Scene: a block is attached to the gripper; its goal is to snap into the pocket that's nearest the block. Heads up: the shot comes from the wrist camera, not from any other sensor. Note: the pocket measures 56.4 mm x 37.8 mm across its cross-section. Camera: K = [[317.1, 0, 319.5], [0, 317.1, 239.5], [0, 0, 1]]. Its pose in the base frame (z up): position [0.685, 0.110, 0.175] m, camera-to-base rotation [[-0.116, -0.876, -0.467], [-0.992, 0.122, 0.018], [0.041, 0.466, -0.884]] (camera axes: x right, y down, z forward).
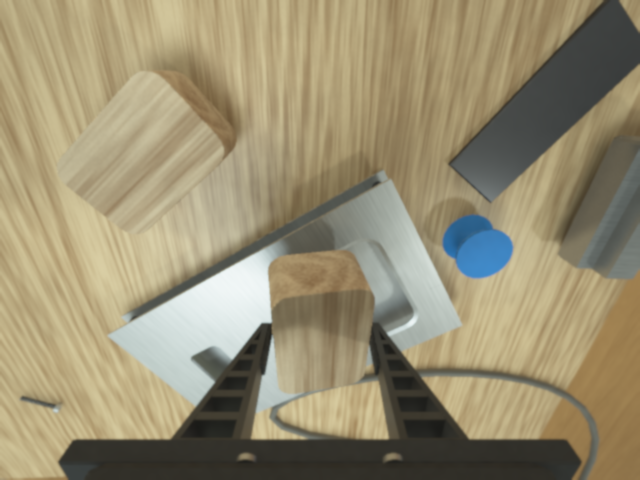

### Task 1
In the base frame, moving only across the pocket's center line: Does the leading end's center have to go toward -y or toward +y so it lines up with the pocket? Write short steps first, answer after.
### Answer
Move to the right ≈ 22.8 mm, along [0.03, -1.00, 0.00]
Move further from the camera ≈ 11.2 mm, along [-1.00, -0.03, 0.00]
y: 22.8 × -1.0 + 11.2 × -0.03 = -23.1 mm
=> -y

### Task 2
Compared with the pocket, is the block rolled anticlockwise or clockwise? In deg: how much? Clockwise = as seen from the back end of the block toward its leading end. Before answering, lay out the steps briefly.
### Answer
Across its leading end, its midline runs from (271, 308) to (353, 298)
Matched to the pocket, that would run from (278, 322) to (349, 283)
So it's rolled about 30° clockwise
=> 30° clockwise

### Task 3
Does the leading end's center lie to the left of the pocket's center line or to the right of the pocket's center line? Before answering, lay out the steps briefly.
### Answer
Leading end at (313, 303), pocket at (362, 298)
Gap along the axis ≈ 12.6 mm
Pushed straight in, it lands at (312, 286)
Its miss has a component of 47.3 px to the left
Scale that way ≈ 2.08 px/mm
Offset = 47.3 / 2.08 = 22.7 mm
=> left

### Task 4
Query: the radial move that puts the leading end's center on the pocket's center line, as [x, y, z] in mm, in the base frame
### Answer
[-10.5, -23.1, 0.0]

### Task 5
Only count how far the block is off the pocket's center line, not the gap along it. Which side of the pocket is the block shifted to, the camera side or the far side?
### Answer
The camera side, 11.2 mm.

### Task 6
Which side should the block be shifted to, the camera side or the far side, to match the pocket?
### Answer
The far side, 11.2 mm.

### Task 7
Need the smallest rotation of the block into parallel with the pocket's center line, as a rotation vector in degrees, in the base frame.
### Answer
[-8, 6, 0]

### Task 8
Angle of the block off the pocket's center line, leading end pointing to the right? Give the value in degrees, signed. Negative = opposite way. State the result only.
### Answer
-7

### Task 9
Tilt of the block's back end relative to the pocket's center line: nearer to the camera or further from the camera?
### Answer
further

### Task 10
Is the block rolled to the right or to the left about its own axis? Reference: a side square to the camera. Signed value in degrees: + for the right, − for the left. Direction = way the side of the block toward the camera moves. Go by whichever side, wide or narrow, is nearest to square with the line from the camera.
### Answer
10
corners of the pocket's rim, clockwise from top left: (298, 274), (371, 236), (419, 319), (354, 348)
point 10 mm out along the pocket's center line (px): (365, 311)
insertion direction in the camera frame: [-0.04, -0.47, 0.88]
